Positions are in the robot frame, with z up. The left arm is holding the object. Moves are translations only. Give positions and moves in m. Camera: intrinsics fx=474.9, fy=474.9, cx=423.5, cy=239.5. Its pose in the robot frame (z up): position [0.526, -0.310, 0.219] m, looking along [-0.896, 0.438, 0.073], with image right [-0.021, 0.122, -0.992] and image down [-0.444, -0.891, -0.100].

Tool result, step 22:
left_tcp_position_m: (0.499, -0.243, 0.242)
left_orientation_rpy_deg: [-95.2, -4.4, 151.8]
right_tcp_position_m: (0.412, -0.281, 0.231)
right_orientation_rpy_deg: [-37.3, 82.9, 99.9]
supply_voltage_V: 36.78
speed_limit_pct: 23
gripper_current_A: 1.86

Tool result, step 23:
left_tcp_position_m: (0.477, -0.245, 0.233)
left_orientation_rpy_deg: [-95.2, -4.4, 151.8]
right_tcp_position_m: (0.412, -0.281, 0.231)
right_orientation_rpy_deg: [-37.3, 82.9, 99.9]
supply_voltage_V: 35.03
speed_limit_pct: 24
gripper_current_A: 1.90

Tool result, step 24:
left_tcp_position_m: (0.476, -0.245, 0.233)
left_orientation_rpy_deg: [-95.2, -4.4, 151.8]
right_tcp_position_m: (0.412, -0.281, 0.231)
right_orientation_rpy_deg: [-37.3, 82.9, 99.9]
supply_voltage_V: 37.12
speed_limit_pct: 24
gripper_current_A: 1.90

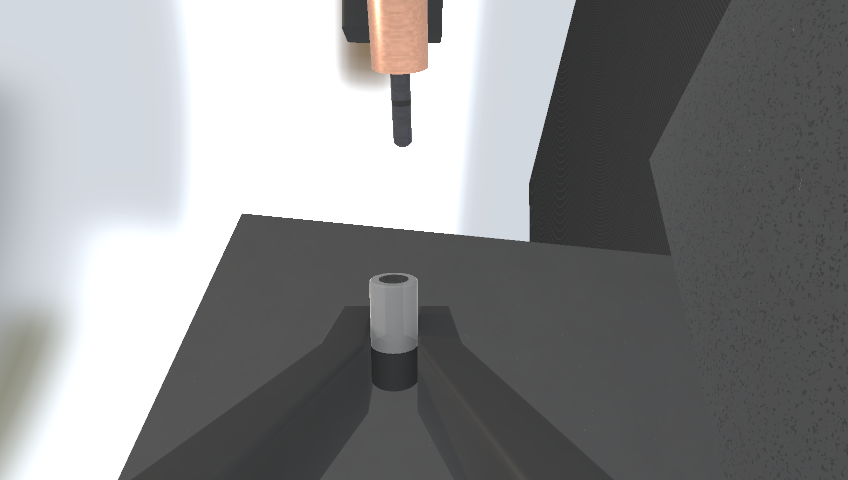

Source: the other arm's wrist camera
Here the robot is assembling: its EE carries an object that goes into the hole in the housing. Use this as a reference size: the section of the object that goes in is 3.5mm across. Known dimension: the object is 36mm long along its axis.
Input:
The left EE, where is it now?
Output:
(0.476, -0.245, 0.233)
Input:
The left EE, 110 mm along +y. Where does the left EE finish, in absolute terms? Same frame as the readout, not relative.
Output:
(0.476, -0.135, 0.233)
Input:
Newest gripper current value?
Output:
1.90 A
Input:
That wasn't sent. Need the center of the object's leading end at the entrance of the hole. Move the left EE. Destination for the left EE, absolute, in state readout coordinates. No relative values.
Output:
(0.452, -0.263, 0.234)
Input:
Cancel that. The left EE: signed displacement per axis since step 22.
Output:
(-0.023, -0.002, -0.009)
